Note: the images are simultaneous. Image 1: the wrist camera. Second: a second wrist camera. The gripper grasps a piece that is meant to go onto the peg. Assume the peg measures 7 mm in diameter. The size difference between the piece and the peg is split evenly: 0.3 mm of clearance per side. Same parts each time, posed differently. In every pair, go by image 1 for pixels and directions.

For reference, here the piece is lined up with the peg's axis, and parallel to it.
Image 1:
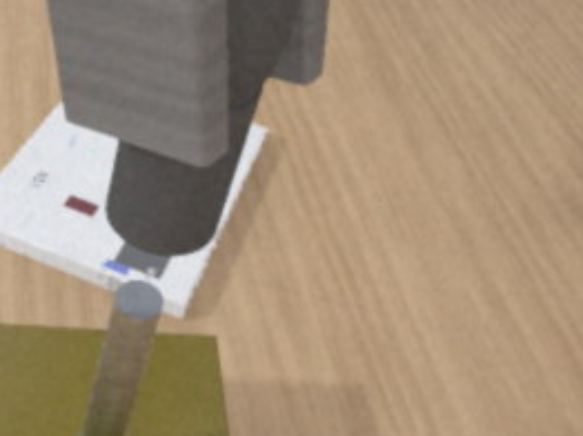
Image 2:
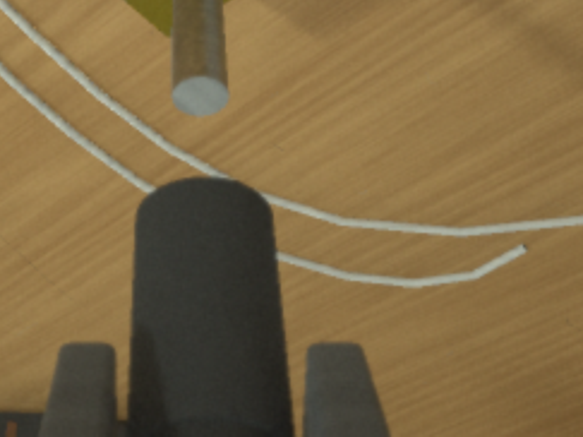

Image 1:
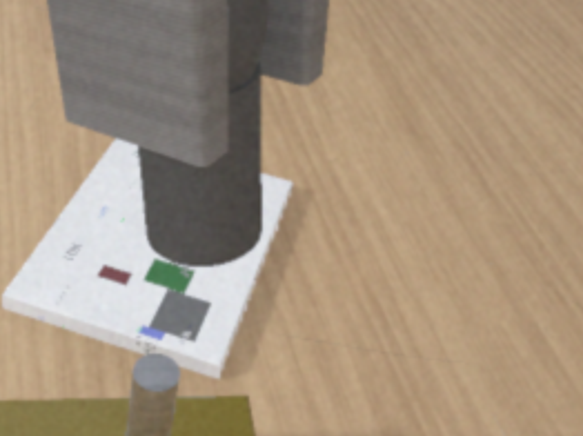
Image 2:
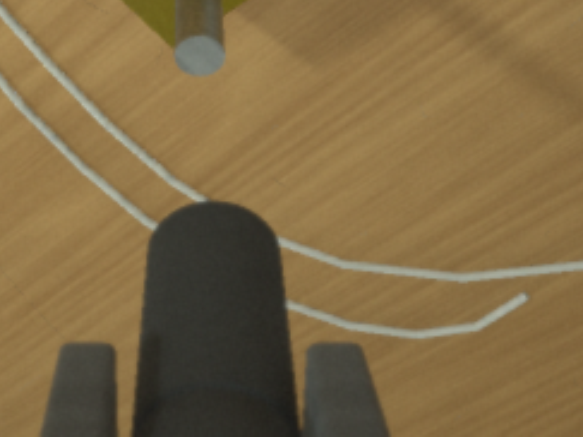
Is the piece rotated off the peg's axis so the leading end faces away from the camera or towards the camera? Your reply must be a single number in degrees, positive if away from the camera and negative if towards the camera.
-4
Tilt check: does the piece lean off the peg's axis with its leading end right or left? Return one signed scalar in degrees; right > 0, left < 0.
9
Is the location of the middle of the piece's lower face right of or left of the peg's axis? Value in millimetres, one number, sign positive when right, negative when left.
4

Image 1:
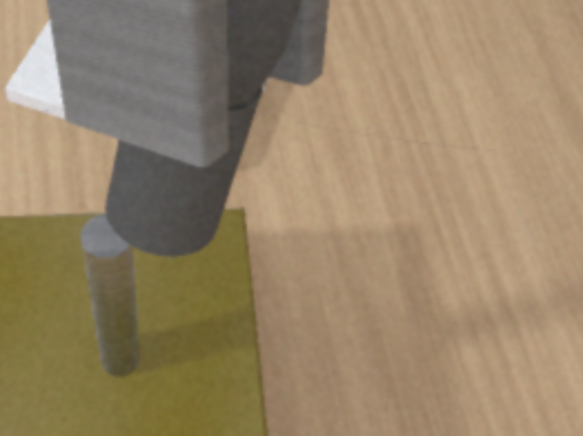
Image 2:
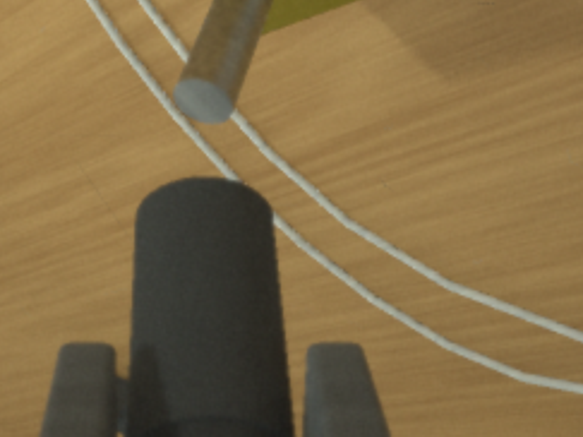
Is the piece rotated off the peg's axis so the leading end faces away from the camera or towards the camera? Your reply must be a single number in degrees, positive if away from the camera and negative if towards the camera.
-15
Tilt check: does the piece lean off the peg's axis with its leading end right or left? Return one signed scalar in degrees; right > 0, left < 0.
-12
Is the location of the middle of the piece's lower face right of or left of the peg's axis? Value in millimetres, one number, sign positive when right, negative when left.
7

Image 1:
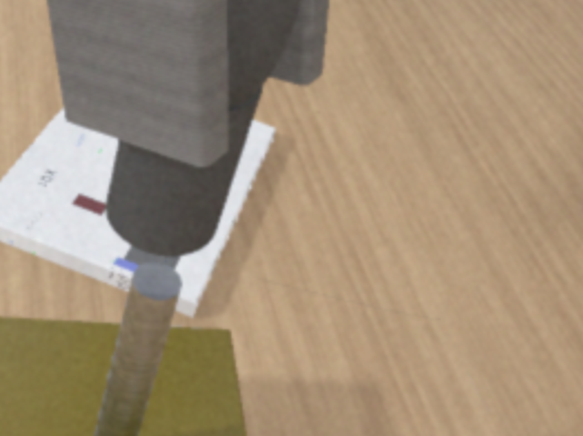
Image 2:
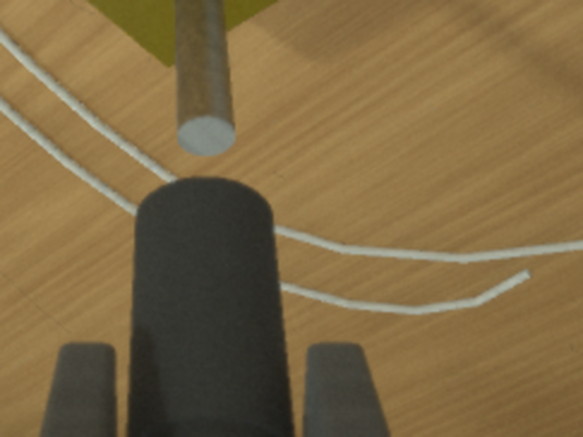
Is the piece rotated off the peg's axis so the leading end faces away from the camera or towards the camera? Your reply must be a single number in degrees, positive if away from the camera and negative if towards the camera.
1
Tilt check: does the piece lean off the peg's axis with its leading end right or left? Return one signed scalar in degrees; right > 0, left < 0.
-1
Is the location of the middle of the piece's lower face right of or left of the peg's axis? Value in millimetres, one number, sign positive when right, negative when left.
-2

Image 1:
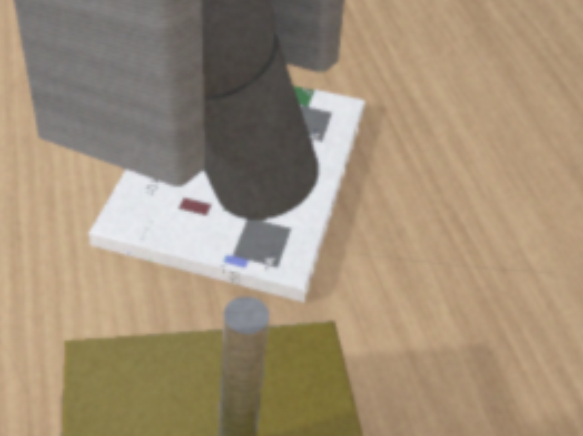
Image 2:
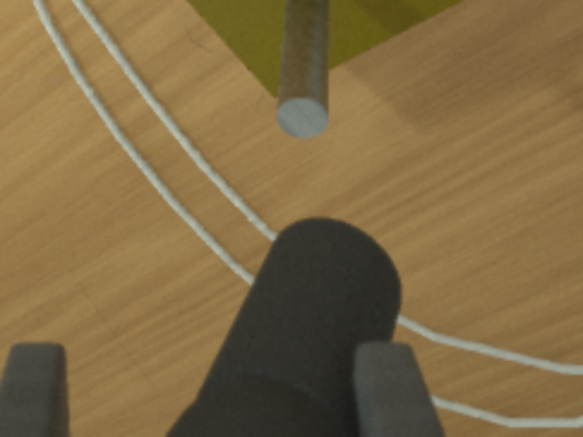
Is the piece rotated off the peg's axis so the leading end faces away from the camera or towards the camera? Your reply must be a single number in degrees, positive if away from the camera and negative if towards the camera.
7
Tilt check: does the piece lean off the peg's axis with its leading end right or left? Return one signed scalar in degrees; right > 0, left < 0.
18
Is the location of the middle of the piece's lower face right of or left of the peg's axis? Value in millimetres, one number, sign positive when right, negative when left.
1

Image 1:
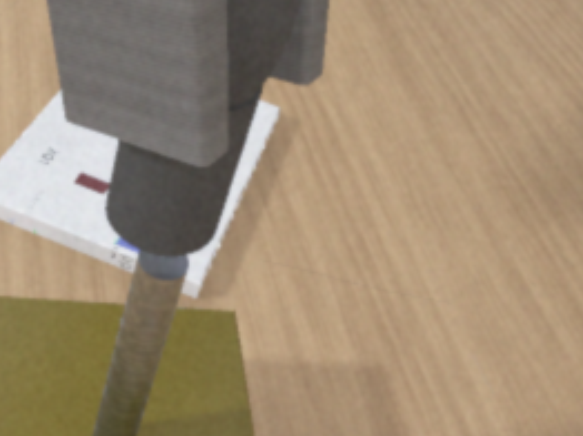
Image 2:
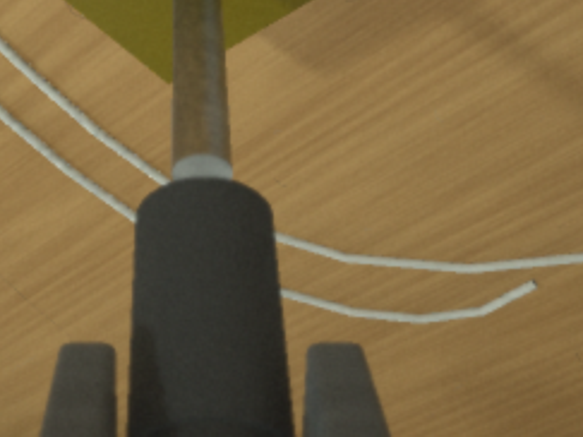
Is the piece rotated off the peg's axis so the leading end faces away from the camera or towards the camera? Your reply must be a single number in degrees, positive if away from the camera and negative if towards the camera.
0
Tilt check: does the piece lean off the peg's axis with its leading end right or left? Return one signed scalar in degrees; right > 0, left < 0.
0
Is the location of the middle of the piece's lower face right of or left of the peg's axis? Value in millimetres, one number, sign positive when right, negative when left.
-2
